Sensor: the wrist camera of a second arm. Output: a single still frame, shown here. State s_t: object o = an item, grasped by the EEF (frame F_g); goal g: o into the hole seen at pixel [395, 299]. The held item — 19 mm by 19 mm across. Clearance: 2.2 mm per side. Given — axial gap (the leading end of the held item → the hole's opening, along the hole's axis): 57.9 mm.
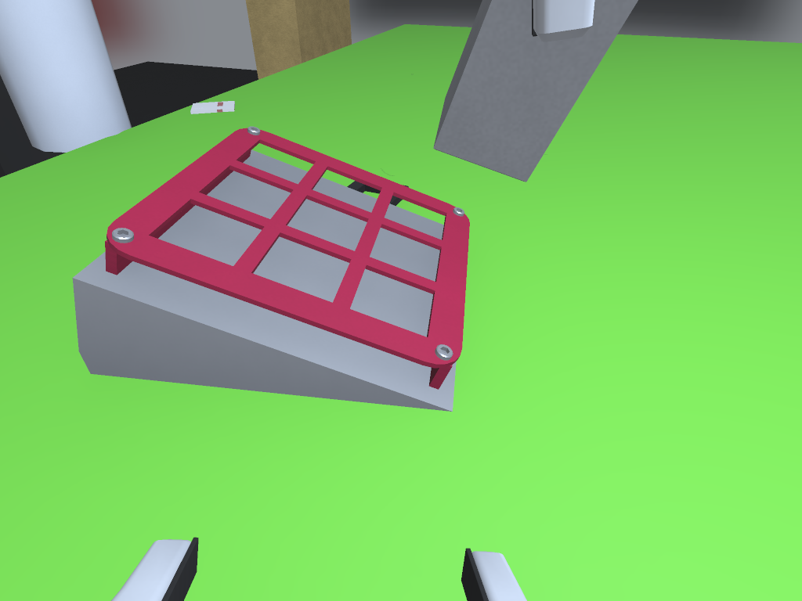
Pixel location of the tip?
(483, 139)
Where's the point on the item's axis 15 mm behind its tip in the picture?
(516, 69)
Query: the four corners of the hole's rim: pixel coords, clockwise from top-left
(366, 264), (435, 290), (428, 337), (349, 308)
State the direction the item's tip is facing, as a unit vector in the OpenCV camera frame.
[-0.28, 0.57, 0.77]
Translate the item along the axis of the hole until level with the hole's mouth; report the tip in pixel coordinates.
(391, 337)
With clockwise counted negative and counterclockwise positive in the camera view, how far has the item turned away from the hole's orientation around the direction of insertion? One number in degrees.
+3°
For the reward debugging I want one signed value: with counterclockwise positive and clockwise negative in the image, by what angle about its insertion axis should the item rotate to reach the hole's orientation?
-3°
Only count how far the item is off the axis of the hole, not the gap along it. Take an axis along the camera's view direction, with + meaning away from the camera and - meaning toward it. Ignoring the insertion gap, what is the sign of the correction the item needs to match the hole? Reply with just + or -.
+
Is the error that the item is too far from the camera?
No
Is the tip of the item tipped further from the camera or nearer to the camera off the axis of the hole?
further
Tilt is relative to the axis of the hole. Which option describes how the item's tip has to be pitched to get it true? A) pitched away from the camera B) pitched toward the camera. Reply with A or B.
B
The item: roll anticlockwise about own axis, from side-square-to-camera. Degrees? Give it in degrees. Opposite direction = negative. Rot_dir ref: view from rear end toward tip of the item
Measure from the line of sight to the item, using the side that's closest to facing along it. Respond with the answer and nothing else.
+10
